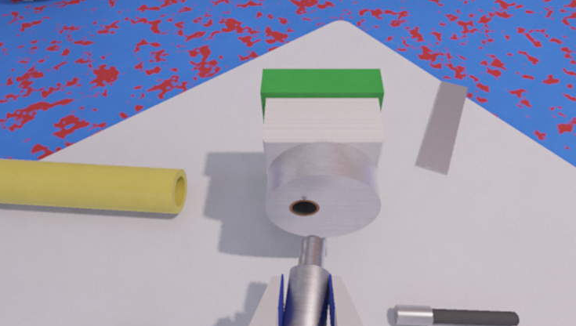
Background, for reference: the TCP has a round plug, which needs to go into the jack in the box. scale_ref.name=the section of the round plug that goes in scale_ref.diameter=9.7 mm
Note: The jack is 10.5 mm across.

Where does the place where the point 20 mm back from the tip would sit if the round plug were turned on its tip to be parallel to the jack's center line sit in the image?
(314, 290)
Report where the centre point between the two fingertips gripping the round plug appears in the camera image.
(306, 289)
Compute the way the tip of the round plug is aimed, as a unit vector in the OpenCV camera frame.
[0.11, -0.75, 0.66]
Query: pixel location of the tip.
(313, 239)
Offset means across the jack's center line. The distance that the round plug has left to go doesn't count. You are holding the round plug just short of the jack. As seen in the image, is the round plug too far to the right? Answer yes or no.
Yes
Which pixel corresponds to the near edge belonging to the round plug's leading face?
(313, 235)
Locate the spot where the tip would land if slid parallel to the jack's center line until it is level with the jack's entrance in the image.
(313, 207)
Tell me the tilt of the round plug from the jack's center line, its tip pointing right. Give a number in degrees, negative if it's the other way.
6
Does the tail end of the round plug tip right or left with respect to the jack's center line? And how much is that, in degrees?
6 deg left
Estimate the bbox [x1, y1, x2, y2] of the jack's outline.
[291, 201, 316, 214]
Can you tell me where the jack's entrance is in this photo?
(304, 208)
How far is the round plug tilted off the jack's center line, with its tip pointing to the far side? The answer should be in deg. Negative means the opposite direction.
0
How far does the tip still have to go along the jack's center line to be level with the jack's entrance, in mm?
14.7 mm
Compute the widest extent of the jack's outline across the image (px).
25
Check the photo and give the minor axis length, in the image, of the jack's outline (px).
14
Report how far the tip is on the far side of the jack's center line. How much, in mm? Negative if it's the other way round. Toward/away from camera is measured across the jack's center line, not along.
-0.7
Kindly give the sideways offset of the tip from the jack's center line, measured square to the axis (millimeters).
3.8
